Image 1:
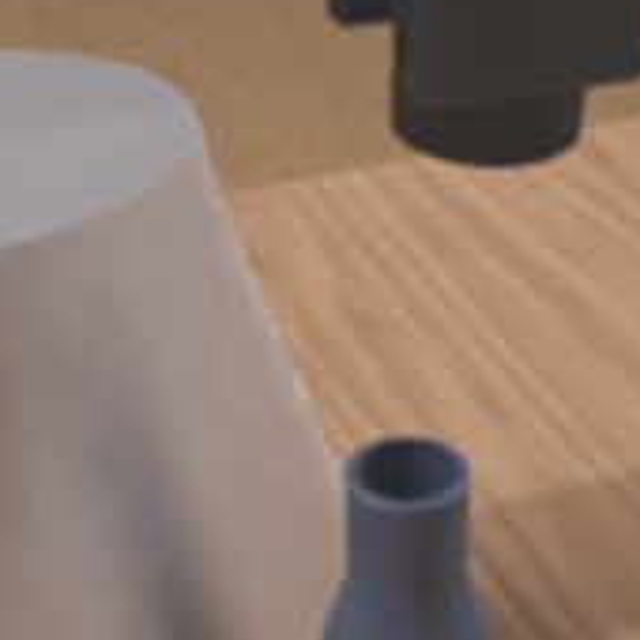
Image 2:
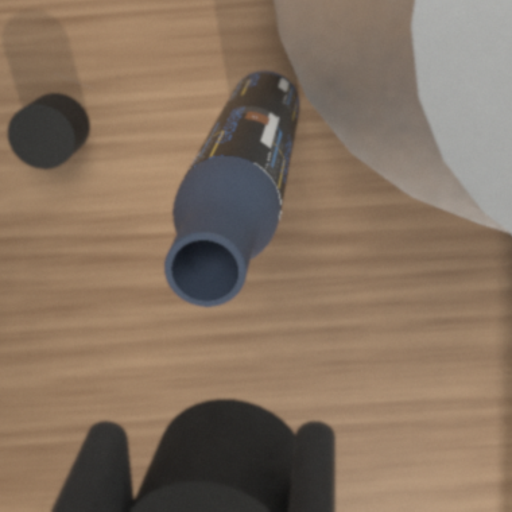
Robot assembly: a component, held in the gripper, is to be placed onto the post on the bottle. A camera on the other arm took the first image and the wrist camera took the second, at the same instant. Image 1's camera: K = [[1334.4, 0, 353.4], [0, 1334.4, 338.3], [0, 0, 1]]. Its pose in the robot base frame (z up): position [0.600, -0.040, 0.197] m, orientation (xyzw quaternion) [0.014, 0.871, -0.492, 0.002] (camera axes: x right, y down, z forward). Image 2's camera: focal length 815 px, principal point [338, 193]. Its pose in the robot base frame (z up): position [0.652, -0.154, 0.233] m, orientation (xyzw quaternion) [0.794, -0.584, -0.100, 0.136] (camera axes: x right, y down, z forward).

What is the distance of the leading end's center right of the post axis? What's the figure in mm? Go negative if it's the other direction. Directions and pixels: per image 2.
10.6

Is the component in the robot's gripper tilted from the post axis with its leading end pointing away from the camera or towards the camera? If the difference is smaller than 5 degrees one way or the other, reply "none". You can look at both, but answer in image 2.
none

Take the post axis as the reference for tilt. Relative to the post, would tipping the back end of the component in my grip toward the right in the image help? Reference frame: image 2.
Yes

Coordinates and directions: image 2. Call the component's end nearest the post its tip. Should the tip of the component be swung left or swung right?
It should be swung left.

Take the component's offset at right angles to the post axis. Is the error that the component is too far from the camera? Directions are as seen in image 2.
Yes

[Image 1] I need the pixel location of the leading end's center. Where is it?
[484, 126]

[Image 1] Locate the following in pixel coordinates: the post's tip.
[407, 469]

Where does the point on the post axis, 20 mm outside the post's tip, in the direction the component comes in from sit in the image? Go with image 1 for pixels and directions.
[407, 299]

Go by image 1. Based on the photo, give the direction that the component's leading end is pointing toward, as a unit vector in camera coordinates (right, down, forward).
[-0.02, 0.82, 0.57]

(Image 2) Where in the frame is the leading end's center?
[232, 460]

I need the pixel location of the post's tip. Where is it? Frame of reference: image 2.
[205, 270]

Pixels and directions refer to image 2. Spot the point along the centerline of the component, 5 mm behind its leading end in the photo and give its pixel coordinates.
[224, 487]

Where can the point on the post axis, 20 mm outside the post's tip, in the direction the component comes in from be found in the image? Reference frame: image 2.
[182, 332]

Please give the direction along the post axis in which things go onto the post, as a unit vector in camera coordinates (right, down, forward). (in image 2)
[0.00, -0.33, 0.94]

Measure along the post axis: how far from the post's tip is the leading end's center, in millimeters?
32.9 mm

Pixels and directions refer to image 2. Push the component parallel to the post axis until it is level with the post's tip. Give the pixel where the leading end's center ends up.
[256, 331]

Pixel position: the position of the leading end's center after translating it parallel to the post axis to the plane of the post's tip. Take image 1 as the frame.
[475, 408]
